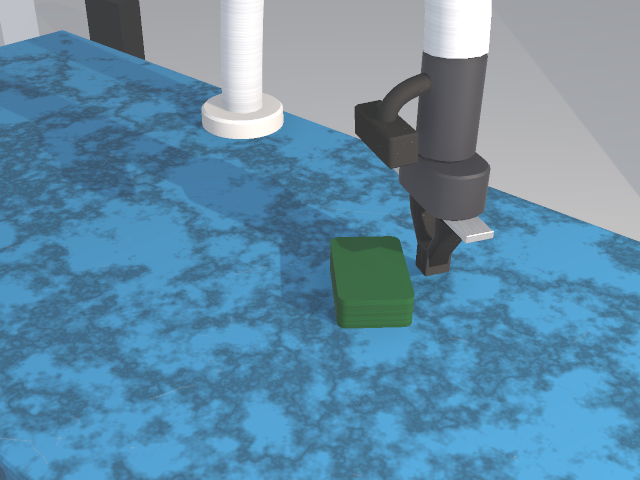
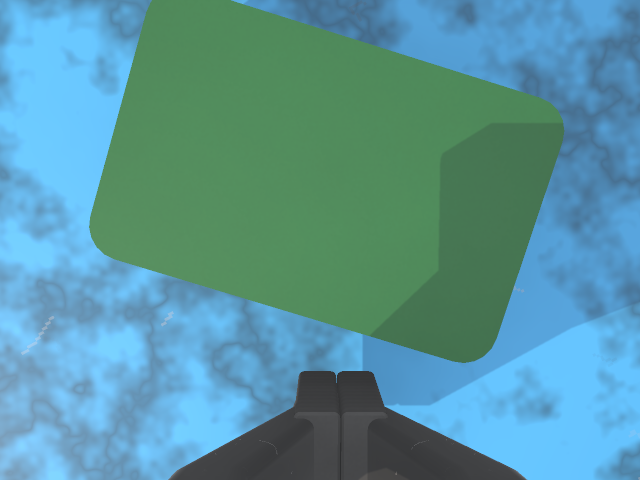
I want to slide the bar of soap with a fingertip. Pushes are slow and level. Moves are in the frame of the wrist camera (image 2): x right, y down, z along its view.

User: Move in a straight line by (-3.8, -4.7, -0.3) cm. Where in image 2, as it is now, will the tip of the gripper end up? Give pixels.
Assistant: (175, 218)

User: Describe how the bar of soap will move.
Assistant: It slides, and turns clockwise by about 20° (seen from above).

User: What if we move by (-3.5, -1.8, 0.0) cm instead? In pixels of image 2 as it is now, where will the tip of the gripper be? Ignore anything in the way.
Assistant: (191, 341)
